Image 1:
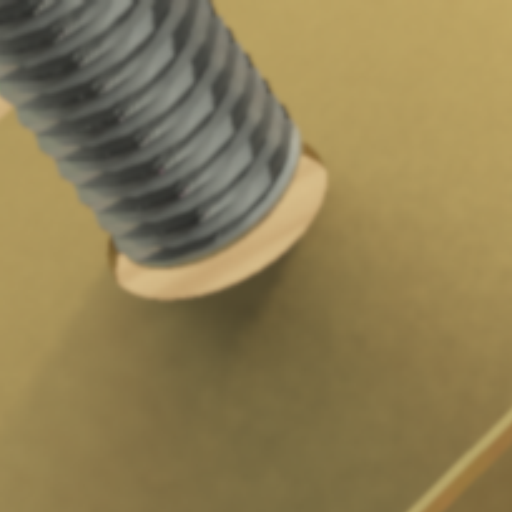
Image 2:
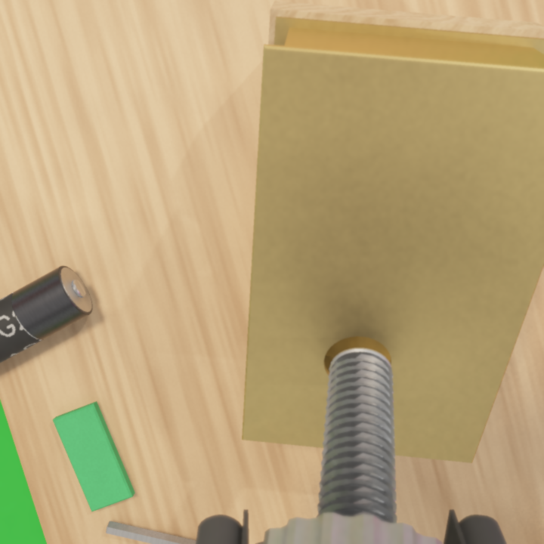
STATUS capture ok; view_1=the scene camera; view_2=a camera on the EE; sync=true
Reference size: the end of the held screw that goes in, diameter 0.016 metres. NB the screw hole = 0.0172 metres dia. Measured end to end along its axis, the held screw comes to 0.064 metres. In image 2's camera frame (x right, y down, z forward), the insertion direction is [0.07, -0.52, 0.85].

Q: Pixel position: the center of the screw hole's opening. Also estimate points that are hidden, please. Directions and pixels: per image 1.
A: (215, 214)
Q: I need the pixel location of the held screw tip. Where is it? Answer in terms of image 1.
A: (211, 193)
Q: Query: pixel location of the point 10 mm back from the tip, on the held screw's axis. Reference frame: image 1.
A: (138, 93)
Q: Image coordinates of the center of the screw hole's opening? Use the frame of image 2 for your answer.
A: (357, 362)
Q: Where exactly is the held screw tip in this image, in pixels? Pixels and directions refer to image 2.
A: (360, 368)
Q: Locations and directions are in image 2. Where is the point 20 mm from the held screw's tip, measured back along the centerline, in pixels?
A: (358, 433)
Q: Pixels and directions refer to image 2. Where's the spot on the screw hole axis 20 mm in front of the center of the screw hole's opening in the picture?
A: (362, 420)
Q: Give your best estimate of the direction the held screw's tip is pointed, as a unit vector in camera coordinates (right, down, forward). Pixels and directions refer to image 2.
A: [0.14, -0.60, 0.78]
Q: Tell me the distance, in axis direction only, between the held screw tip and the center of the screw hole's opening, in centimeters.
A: 0.22 cm
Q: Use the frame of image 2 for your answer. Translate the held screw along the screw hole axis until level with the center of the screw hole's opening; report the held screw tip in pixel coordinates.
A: (360, 362)
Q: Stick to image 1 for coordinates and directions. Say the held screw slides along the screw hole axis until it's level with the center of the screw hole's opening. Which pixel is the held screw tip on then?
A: (223, 215)
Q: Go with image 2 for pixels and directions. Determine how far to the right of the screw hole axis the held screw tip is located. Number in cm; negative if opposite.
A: 0.08
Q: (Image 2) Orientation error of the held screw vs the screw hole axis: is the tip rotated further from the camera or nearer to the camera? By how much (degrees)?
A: nearer, 5°
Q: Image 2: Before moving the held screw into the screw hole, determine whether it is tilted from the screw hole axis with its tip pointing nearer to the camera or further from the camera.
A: nearer
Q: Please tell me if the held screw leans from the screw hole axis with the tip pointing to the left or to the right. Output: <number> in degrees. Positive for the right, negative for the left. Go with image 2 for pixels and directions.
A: 5
